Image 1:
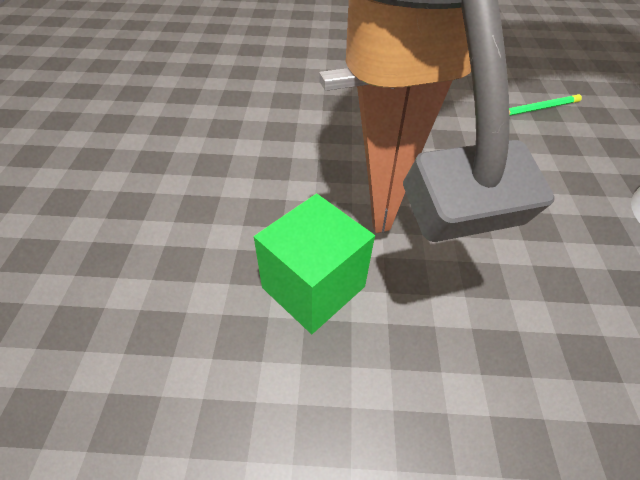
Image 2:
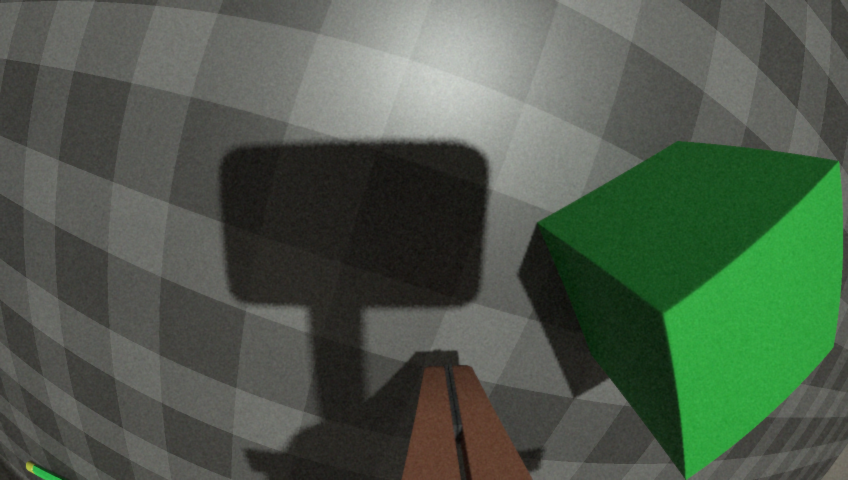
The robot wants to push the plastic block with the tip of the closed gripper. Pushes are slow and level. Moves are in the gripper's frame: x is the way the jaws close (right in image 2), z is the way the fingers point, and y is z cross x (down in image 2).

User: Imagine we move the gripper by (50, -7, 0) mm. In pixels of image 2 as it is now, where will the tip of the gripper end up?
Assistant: (619, 336)

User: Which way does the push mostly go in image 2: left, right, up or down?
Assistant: right

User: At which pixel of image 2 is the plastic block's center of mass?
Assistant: (697, 285)

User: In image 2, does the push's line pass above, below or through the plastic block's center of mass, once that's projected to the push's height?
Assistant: Below it

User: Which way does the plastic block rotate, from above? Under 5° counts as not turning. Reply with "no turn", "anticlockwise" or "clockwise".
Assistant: anticlockwise

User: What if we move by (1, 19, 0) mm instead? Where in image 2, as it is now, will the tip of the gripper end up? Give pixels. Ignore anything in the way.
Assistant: (447, 421)

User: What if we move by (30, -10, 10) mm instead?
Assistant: (548, 317)

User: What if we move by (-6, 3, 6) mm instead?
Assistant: (424, 368)

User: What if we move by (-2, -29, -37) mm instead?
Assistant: (465, 379)
